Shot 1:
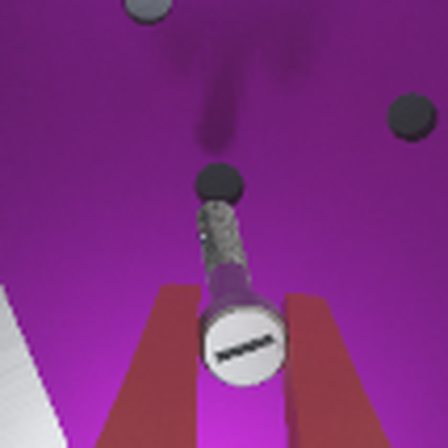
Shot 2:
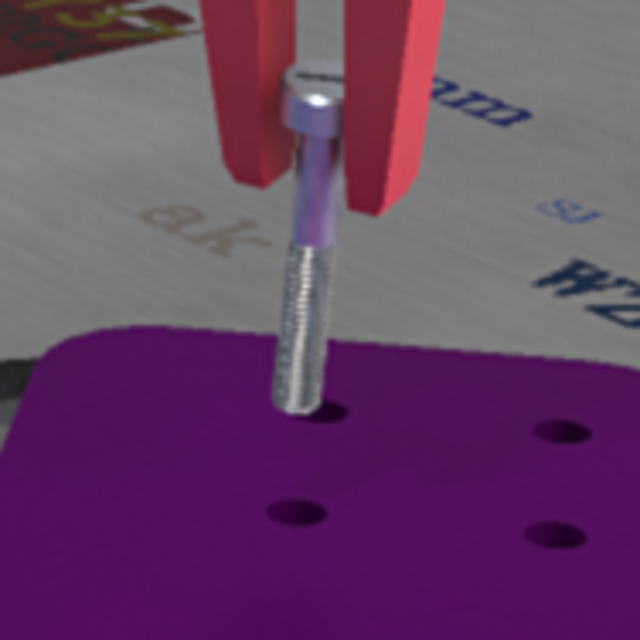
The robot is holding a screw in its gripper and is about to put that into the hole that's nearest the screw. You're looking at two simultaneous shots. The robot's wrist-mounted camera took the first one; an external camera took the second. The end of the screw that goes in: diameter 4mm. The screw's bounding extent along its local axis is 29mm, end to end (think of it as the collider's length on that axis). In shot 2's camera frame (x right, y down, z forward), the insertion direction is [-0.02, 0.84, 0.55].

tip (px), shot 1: (215, 217)
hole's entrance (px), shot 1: (219, 186)
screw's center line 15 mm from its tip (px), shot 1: (229, 279)
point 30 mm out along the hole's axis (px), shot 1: (222, 273)
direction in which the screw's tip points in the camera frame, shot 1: [0.02, -0.28, 0.96]
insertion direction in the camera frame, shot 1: [0.11, -0.18, 0.98]
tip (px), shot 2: (295, 402)
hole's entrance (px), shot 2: (296, 512)
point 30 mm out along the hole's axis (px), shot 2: (321, 169)
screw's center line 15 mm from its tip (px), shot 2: (312, 239)
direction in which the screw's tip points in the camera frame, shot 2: [-0.04, 0.76, 0.65]
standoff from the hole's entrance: 10.2 mm
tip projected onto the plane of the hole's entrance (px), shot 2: (288, 513)
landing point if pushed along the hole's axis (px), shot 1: (214, 191)
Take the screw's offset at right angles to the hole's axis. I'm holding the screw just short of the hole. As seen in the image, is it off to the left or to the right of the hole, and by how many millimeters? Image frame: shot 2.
To the left, 0.7 mm
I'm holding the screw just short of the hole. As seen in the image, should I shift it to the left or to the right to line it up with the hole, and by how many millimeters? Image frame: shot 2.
To the right, 0.7 mm
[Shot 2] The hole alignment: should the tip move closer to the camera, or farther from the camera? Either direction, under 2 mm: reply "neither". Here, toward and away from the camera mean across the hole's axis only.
neither
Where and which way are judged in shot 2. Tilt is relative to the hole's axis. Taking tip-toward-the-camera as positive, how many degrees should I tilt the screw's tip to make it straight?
8 degrees
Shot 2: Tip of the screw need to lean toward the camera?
Yes
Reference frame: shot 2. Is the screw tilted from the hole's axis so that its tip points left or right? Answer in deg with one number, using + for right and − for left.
-2
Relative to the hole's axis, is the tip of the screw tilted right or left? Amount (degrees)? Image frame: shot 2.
2 degrees left
